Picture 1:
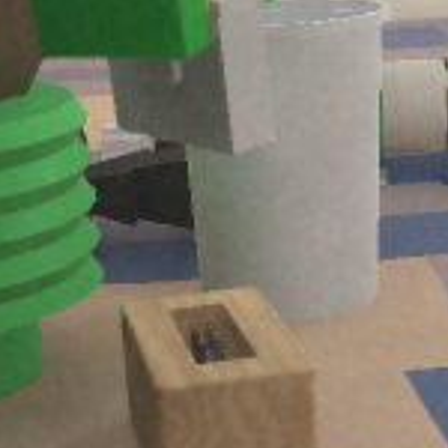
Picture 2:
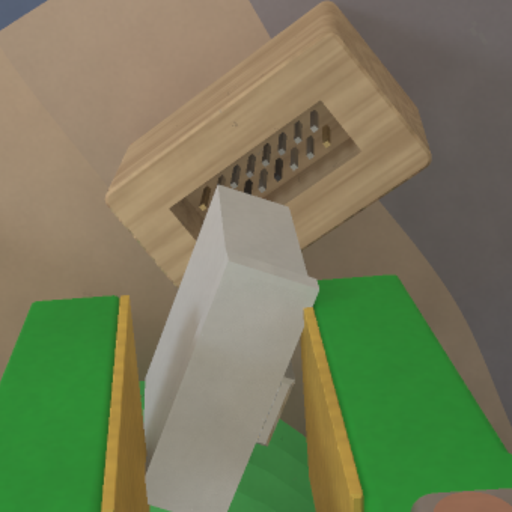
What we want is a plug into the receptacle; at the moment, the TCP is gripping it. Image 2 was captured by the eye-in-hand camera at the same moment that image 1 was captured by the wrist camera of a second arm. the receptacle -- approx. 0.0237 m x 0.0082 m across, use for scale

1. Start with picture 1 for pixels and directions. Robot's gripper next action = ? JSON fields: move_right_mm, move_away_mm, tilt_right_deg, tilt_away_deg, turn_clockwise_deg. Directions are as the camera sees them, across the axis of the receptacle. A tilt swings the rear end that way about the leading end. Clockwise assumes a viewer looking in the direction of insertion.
{"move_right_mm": 0.3, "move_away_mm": -4.5, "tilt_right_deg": 3, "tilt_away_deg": 6, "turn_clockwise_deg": 32}
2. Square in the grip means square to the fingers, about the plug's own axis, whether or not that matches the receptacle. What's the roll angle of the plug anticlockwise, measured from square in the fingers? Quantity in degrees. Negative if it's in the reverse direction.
-23.7
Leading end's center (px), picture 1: [194, 135]
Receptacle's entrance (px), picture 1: [210, 332]
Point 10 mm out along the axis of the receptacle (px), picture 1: [205, 262]
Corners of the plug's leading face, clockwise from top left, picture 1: [118, 130], [158, 115], [275, 140], [234, 157]
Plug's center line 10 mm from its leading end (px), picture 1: [185, 62]
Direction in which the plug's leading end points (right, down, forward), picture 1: [0.08, 0.90, 0.43]
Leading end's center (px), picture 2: [215, 293]
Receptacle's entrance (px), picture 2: [263, 180]
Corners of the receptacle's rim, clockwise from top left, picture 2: [168, 208], [320, 99], [362, 151], [209, 256]
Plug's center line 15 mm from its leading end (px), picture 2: [221, 368]
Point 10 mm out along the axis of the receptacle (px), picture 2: [259, 211]
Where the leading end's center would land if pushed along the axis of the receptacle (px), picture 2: [232, 198]
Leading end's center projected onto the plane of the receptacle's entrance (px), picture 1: [207, 321]
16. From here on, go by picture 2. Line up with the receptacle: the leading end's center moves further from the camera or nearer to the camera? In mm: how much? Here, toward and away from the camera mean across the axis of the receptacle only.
3.0 mm nearer
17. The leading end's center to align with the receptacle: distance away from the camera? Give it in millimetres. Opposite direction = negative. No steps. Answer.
-3.0
